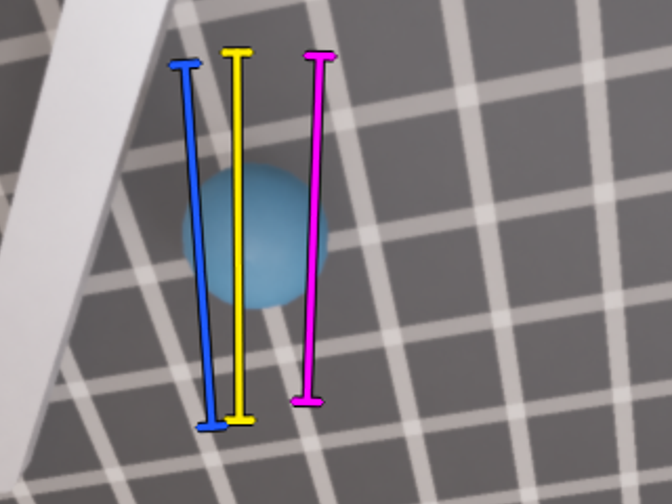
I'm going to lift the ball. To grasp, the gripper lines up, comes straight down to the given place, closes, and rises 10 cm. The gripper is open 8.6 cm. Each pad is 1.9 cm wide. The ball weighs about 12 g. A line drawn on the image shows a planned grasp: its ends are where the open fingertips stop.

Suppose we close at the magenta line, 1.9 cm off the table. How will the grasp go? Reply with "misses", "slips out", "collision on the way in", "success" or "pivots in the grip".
success
